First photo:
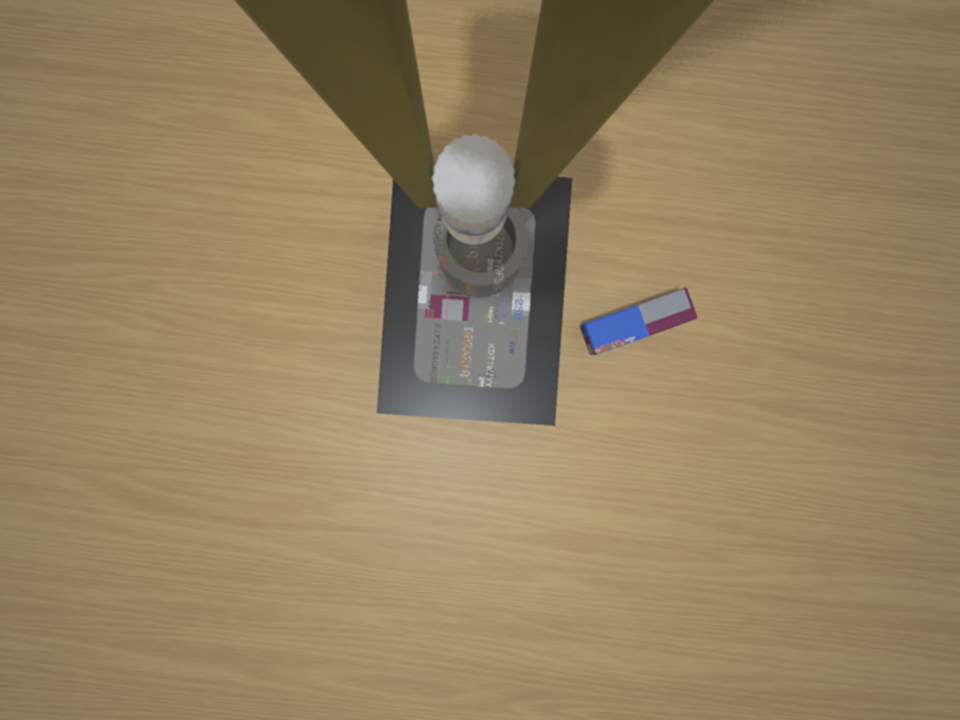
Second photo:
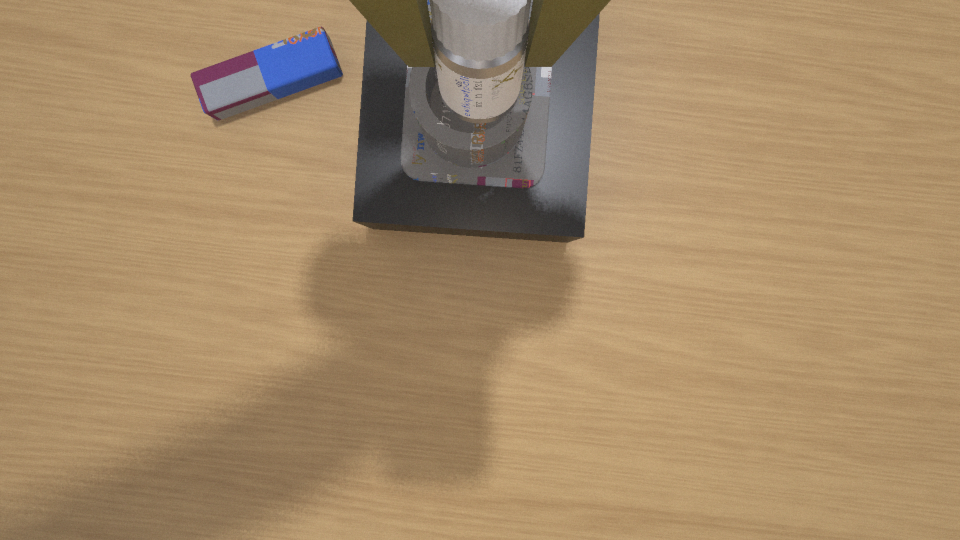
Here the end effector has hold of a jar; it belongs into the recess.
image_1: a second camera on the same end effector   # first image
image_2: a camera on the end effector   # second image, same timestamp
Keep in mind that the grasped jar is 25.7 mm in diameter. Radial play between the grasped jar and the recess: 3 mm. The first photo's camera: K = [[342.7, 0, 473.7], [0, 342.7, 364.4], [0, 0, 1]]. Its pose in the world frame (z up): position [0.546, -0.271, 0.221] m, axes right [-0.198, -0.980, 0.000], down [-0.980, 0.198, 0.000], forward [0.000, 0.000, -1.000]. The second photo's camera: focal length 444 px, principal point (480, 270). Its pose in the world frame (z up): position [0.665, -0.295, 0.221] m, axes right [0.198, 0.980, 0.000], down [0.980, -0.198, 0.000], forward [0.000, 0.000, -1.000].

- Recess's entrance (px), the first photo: (481, 237)
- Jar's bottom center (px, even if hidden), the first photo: (474, 213)
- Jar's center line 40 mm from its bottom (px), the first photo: (473, 183)
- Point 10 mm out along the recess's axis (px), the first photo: (481, 229)
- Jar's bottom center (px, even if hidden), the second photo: (479, 90)
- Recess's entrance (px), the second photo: (470, 87)
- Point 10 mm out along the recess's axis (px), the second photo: (470, 75)
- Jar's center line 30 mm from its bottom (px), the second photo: (480, 21)
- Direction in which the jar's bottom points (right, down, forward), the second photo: [0.00, 0.20, 0.98]
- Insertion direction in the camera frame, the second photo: [0.00, 0.00, 1.00]
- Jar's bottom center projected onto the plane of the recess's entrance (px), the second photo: (479, 103)
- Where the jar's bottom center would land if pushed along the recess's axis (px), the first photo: (474, 225)
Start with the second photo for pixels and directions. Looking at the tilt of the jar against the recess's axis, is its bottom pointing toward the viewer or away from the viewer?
Toward
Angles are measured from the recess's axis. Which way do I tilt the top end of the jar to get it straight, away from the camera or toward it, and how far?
Toward the camera, 11 degrees
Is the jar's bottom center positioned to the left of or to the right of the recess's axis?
Right
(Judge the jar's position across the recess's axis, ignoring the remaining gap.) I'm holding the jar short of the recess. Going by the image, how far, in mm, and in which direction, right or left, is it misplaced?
3.0 mm, right
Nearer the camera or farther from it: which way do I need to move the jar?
Farther from it.
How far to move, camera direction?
5.8 mm away from the camera.
